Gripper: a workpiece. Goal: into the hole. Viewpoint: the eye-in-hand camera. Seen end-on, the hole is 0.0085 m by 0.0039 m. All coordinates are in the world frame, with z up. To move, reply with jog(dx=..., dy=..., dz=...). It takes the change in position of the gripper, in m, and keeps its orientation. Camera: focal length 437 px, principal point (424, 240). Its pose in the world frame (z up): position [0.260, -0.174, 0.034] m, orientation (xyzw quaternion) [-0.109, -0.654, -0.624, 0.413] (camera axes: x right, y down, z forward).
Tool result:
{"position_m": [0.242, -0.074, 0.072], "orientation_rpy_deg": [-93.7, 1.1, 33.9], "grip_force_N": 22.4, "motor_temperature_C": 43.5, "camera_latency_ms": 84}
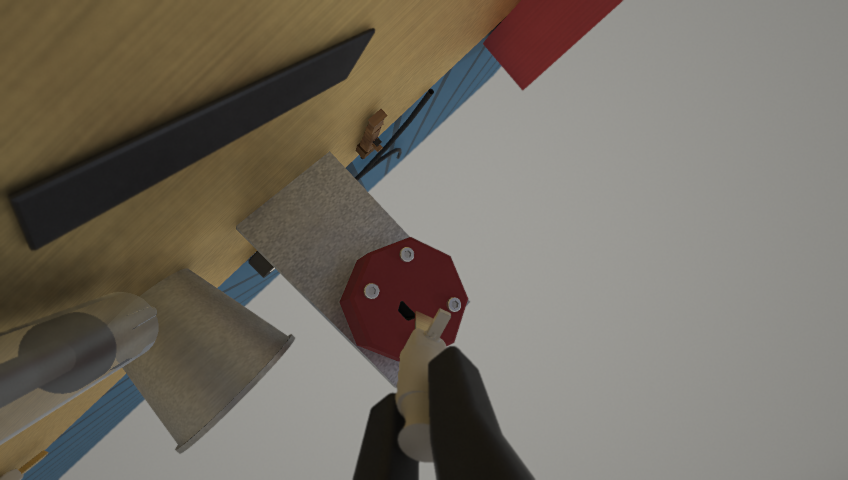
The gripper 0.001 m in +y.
jog(dx=0.000, dy=0.001, dz=0.000)
